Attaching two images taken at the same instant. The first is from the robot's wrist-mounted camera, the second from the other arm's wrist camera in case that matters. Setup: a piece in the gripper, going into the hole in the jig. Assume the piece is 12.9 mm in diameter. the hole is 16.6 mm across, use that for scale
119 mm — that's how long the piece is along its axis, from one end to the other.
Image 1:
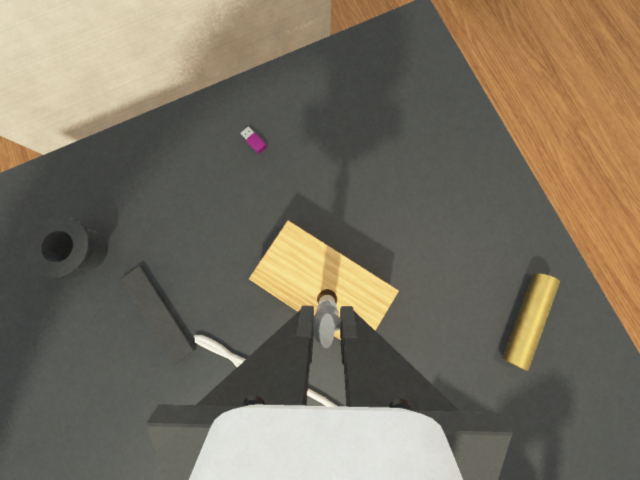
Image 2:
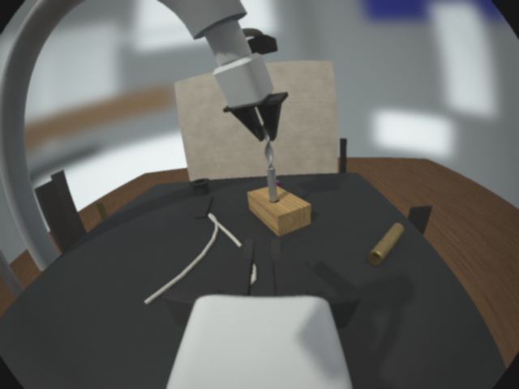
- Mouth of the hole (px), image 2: (274, 200)
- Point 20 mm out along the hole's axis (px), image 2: (273, 189)
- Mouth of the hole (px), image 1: (327, 299)
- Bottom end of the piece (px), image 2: (273, 200)

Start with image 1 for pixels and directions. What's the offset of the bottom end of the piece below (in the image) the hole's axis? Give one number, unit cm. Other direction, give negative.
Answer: +0.3
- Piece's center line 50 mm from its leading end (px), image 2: (270, 169)
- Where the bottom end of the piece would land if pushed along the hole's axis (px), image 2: (273, 201)
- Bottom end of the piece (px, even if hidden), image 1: (327, 302)
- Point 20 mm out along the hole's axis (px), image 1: (327, 301)
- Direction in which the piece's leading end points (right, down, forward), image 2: [0.11, 0.92, 0.38]
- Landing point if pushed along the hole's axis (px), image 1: (327, 302)
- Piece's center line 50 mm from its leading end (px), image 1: (327, 310)
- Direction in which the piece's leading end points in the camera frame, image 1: [0.03, 0.13, 0.99]

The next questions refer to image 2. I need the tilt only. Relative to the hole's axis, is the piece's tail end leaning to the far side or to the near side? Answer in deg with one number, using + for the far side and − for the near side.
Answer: 0

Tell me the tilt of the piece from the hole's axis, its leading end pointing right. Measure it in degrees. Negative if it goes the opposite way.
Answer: +1

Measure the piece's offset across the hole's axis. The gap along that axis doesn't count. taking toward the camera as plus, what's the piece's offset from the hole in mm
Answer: +2 mm

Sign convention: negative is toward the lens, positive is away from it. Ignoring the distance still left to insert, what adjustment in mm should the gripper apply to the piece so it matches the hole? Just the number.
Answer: 2
